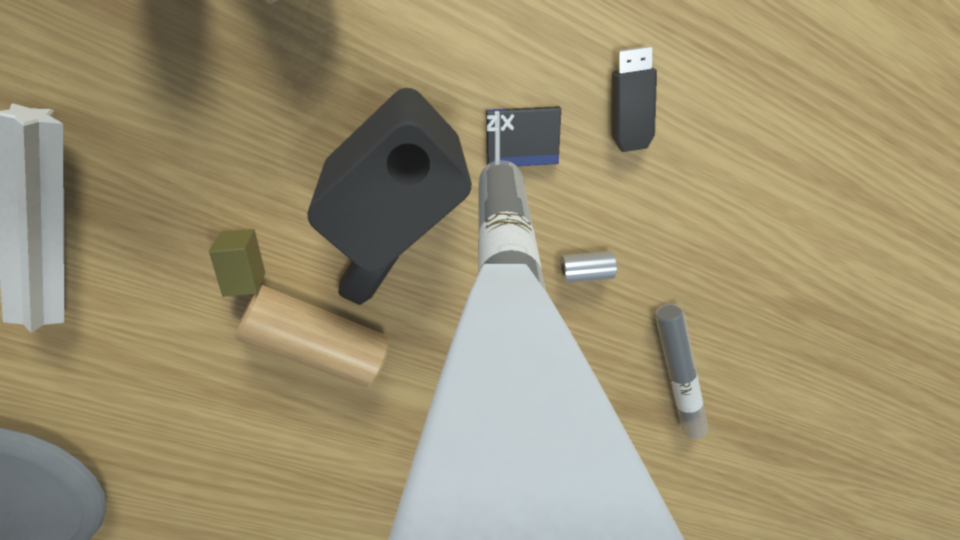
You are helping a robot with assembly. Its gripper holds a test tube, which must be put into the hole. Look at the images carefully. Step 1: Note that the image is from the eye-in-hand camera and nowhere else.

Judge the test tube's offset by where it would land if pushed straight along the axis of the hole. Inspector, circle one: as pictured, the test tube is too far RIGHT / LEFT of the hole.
Right

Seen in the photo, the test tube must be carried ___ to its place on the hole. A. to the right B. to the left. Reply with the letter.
B

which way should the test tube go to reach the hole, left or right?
left

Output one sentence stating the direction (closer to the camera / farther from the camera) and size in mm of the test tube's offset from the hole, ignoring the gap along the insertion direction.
The test tube is 6.8 mm farther from the camera.

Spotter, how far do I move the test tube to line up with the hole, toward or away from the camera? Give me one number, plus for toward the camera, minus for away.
+6.8 mm

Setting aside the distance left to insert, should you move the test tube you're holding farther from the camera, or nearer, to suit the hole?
Nearer

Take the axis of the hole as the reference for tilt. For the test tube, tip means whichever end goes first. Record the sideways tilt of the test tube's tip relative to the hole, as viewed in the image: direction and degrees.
Right, 6°

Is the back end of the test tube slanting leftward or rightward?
It slants leftward.

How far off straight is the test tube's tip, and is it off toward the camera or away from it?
3°, away from the camera
